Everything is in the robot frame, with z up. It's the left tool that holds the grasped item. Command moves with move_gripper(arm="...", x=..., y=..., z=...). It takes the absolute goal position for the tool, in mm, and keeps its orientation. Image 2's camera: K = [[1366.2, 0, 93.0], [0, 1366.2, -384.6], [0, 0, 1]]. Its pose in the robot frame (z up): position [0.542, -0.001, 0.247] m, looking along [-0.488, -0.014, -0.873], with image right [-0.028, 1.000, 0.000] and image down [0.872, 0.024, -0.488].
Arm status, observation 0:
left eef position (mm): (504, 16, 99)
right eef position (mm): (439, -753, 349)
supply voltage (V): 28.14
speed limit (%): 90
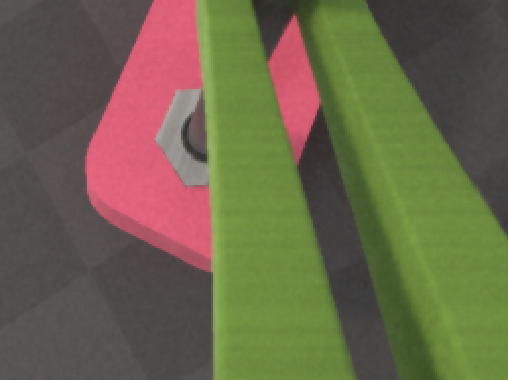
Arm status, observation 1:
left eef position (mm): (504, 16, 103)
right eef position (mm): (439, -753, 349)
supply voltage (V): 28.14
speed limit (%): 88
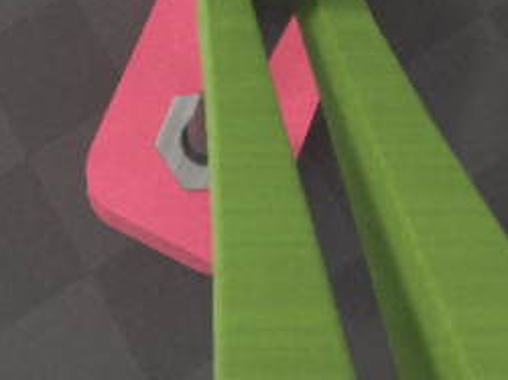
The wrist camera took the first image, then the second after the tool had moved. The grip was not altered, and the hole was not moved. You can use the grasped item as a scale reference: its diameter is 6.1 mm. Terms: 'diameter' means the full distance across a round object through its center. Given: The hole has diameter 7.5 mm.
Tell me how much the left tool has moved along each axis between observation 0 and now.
(0, 0, 4)

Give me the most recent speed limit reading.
88%
